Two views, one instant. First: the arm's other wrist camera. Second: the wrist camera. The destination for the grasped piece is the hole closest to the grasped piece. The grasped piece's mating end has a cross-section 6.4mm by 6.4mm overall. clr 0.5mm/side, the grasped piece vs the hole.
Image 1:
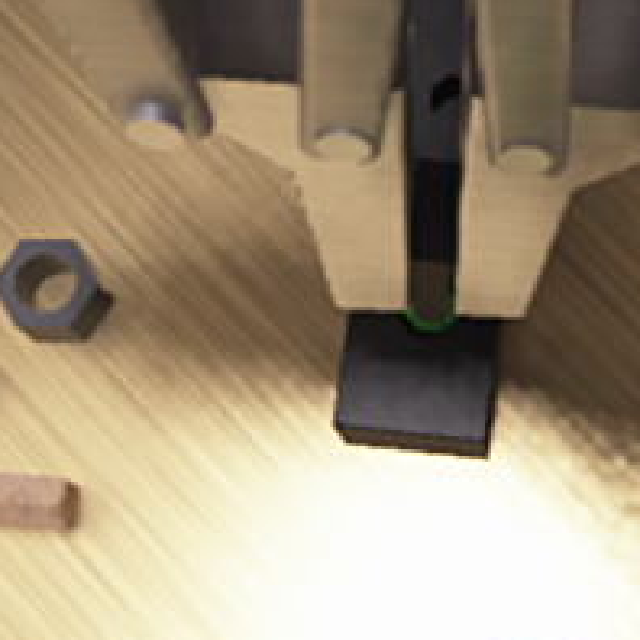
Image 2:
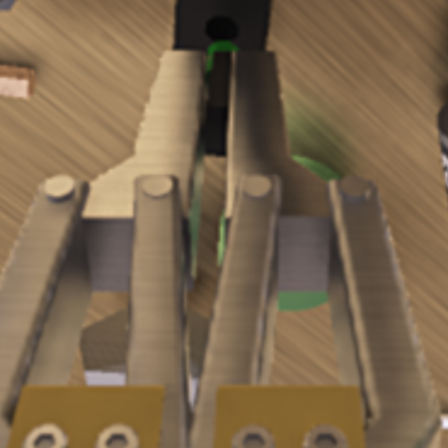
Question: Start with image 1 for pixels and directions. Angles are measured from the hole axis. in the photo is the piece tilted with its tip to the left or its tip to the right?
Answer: left
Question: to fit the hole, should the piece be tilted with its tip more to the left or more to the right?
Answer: right
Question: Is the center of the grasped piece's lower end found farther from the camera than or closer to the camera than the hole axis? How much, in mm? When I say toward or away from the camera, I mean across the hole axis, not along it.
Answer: Closer, 1.8 mm
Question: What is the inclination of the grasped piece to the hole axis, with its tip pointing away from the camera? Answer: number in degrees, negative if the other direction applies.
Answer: -1
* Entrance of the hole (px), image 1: (427, 313)
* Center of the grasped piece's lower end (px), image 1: (431, 307)
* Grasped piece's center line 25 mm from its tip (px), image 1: (433, 216)
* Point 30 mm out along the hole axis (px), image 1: (400, 217)
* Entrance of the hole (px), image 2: (221, 29)
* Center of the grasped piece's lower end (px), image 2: (223, 52)
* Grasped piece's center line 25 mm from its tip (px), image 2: (218, 127)
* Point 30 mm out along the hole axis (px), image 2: (199, 120)
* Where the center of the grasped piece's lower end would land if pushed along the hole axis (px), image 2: (227, 35)
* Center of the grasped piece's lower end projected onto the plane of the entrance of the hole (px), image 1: (435, 324)
